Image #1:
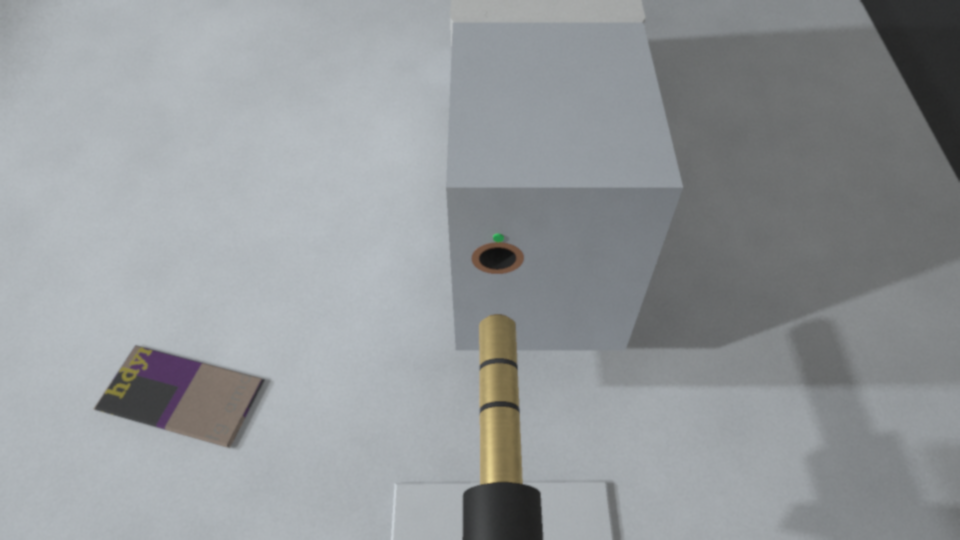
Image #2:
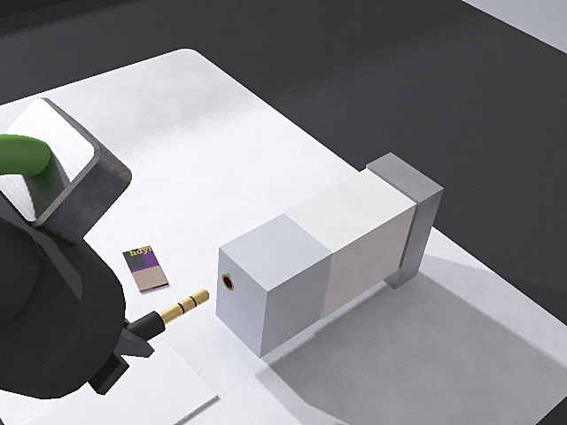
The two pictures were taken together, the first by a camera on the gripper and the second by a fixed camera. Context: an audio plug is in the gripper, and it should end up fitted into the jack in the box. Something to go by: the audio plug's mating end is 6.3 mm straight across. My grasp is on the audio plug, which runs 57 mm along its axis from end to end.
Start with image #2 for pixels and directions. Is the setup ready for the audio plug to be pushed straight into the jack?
Yes. It's lined up and straight, so slide it straight in.

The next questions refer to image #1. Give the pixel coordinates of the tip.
[497, 320]

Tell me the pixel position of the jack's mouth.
[497, 258]

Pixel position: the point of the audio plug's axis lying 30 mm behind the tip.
[501, 495]

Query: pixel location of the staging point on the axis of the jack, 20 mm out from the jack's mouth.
[499, 354]

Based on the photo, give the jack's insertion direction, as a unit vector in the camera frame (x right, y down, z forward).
[0.00, -0.81, 0.59]

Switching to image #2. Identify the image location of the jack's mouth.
[227, 282]

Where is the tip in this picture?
[207, 293]

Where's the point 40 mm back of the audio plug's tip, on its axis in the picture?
[141, 330]

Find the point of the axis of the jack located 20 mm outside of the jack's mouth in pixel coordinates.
[197, 299]

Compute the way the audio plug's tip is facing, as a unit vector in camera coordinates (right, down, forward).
[0.74, -0.40, 0.54]

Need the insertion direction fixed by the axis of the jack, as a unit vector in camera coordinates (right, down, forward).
[0.75, -0.39, 0.54]

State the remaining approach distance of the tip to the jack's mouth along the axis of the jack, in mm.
13.5 mm

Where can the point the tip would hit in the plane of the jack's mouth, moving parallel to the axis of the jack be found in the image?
[227, 282]

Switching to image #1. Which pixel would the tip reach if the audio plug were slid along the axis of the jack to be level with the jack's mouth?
[496, 258]
